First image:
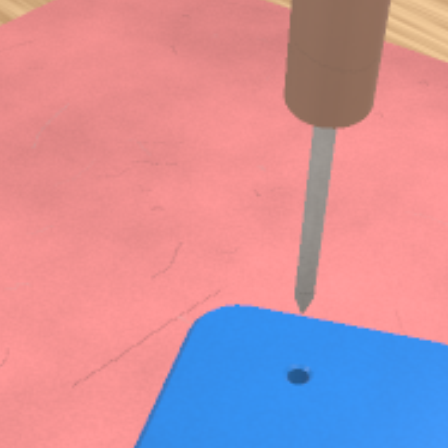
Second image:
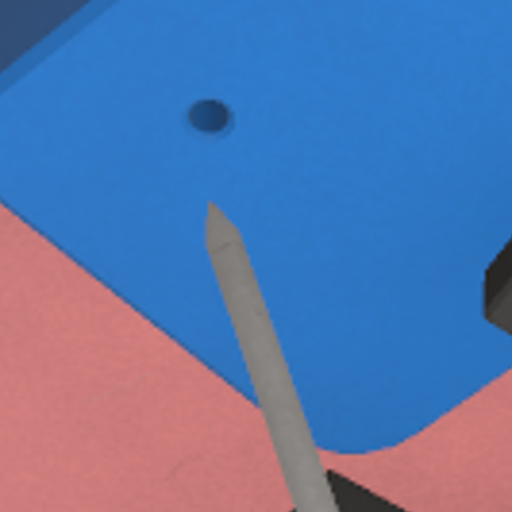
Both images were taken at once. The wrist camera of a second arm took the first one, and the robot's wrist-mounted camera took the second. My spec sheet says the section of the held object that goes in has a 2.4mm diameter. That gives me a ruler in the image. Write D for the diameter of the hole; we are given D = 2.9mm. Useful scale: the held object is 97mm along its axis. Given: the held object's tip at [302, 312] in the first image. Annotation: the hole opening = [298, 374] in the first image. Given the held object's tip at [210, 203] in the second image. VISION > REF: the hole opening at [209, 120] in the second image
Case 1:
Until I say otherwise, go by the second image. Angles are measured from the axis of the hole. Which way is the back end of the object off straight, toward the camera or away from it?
Away from the camera, by 6.6°.
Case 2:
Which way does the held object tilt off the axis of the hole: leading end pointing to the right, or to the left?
Left
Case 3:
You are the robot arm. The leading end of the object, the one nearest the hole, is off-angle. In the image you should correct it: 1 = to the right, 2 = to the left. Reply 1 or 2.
1
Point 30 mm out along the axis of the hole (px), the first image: [309, 188]
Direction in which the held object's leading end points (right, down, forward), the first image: [-0.01, 0.64, 0.77]
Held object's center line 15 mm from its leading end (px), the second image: [262, 352]
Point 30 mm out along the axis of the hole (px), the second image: [214, 379]
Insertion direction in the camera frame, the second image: [-0.16, -0.61, 0.77]
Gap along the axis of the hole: 10.8 mm
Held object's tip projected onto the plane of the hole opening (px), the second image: [209, 119]
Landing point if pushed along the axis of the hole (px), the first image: [298, 374]
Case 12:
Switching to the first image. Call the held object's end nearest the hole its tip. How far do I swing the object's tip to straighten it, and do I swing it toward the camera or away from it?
13.5°, toward the camera
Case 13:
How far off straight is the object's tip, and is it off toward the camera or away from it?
13.5°, away from the camera
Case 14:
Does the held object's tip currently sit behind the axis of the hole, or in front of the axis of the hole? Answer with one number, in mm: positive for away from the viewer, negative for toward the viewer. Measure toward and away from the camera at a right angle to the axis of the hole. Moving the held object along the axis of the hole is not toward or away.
0.0
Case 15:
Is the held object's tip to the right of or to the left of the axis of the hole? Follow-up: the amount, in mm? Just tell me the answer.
0.0 mm
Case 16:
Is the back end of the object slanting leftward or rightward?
It slants rightward.
